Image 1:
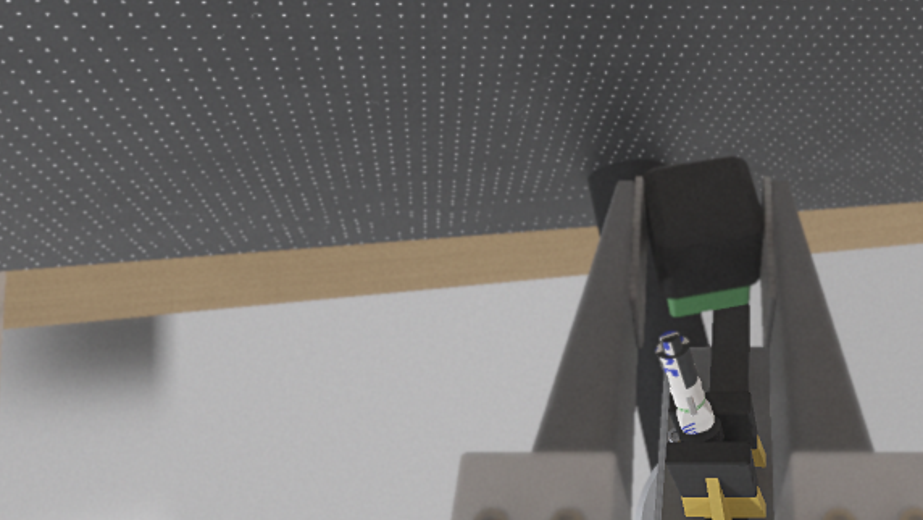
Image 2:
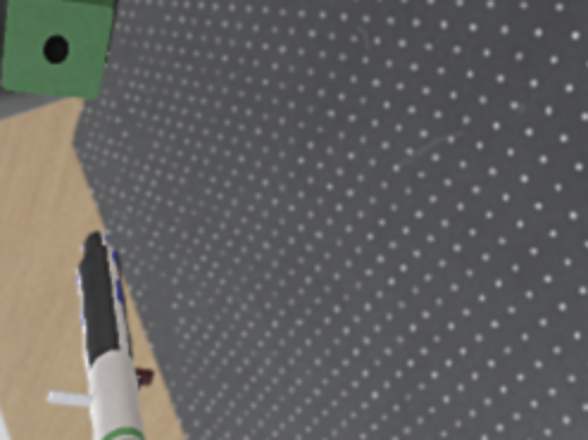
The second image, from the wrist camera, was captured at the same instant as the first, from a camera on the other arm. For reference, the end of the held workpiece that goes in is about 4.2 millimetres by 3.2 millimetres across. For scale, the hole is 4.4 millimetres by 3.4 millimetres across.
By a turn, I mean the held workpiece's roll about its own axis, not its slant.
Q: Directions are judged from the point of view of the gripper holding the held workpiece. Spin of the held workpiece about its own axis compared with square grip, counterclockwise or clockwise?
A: Clockwise
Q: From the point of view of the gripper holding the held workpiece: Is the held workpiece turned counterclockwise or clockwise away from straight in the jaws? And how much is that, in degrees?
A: 19° clockwise
